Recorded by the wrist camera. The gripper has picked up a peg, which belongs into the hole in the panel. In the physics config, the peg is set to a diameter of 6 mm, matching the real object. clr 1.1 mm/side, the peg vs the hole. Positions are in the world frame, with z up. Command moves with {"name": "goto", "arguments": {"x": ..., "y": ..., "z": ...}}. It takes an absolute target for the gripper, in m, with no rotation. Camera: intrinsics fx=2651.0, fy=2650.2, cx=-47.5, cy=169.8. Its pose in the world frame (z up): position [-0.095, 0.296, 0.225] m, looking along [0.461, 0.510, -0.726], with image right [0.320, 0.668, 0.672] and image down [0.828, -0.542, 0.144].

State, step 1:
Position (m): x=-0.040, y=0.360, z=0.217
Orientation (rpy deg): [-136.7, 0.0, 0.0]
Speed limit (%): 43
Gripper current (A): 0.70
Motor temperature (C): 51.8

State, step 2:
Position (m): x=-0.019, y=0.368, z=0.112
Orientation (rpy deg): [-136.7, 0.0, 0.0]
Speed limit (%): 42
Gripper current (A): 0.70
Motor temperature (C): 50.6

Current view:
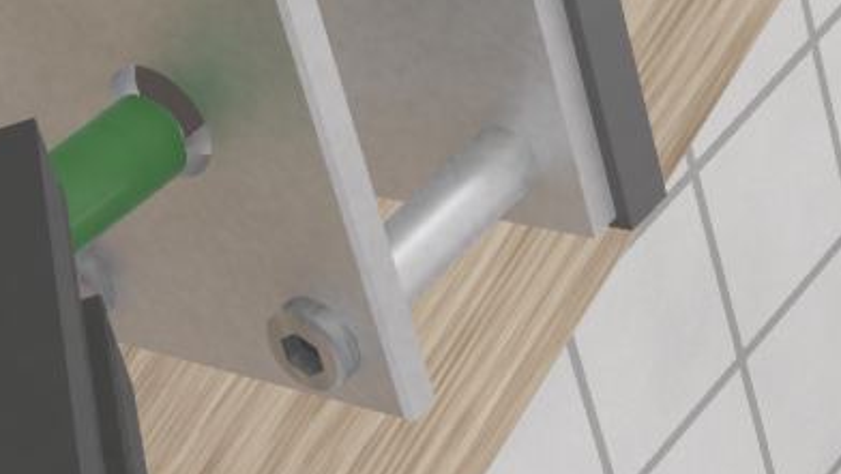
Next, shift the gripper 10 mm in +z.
{"name": "goto", "arguments": {"x": -0.019, "y": 0.368, "z": 0.122}}
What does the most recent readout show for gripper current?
0.70 A
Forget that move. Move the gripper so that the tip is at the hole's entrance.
{"name": "goto", "arguments": {"x": -0.019, "y": 0.368, "z": 0.112}}
